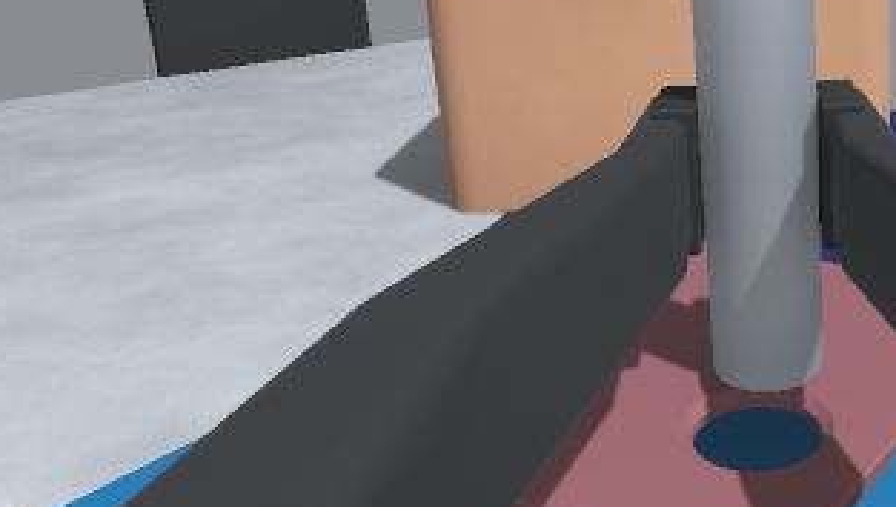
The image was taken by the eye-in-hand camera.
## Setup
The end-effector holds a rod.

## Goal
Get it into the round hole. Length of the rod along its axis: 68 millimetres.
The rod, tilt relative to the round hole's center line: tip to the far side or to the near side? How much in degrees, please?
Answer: 3° to the far side

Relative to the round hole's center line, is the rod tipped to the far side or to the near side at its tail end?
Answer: near side

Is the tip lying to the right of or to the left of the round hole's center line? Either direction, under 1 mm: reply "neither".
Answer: right

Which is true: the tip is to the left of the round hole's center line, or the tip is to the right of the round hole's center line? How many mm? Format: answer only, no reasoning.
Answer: 2 mm right

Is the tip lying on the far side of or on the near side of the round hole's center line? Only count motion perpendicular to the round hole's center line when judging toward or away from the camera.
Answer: far side

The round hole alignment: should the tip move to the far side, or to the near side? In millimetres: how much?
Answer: 19 mm to the near side

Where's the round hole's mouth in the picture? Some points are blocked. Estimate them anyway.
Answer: (756, 425)

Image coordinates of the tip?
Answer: (768, 361)

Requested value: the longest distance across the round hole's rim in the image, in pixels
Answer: 131

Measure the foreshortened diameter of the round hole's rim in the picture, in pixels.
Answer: 71

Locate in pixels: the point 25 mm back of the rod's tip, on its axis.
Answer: (762, 222)

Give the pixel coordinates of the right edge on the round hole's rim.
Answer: (822, 422)

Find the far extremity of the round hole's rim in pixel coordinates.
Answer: (755, 392)

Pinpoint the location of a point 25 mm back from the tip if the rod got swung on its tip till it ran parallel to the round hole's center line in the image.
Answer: (762, 219)

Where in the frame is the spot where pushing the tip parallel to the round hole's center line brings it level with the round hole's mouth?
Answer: (768, 364)
